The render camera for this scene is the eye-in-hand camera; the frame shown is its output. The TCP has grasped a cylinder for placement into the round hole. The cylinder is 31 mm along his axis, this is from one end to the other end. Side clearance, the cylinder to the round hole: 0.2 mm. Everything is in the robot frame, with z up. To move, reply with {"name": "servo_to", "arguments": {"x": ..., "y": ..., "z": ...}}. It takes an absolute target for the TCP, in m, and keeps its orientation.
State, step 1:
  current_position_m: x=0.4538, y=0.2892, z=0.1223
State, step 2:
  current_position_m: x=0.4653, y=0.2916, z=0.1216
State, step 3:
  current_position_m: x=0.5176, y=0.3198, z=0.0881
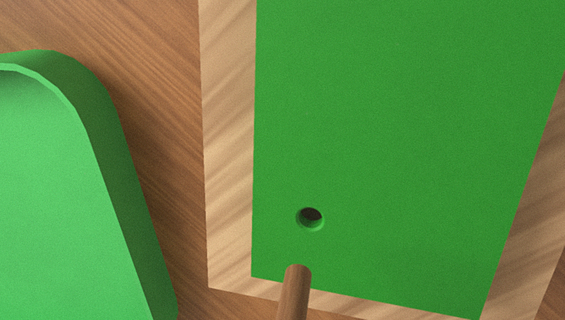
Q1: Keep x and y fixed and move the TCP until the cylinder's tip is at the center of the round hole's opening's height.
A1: {"name": "servo_to", "arguments": {"x": 0.5176, "y": 0.3198, "z": 0.0684}}

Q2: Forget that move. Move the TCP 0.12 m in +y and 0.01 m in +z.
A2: {"name": "servo_to", "arguments": {"x": 0.5176, "y": 0.4398, "z": 0.0981}}

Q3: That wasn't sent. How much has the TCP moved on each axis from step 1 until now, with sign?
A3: x=0.0638, y=0.0306, z=-0.0342
